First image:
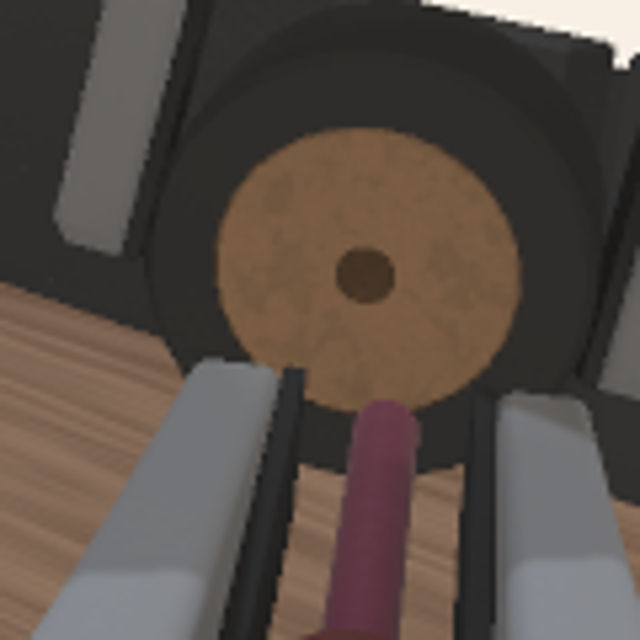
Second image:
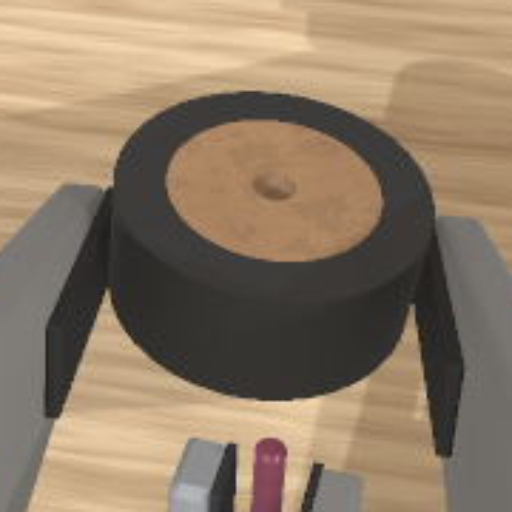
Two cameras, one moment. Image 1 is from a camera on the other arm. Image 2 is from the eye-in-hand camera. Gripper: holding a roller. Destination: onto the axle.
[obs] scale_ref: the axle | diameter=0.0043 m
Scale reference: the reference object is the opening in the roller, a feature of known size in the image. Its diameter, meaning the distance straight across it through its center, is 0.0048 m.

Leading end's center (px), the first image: x=365, y=275
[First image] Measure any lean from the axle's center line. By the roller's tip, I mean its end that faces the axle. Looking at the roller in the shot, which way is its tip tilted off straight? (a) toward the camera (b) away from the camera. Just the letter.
b
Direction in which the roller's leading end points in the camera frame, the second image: [-0.09, 0.77, 0.63]
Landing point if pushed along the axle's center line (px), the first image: x=340, y=416
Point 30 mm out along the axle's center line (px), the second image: x=284, y=276
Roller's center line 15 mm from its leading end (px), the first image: x=390, y=211
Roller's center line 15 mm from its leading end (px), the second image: x=273, y=192
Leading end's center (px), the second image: x=257, y=288
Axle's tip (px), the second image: x=271, y=447
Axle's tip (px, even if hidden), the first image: x=386, y=425
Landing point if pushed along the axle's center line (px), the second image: x=248, y=443
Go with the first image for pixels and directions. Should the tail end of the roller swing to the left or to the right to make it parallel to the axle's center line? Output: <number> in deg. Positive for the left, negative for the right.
5
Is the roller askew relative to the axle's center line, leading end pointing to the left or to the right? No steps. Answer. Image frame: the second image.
Left
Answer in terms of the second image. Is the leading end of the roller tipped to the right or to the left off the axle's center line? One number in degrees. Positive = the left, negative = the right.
4
